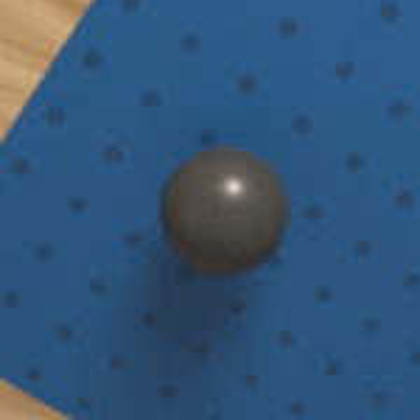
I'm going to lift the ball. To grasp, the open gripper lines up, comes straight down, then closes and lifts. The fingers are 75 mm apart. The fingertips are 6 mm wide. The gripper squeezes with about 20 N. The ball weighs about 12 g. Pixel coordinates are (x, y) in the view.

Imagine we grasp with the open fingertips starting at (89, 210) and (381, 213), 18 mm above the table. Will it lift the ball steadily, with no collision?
Yes
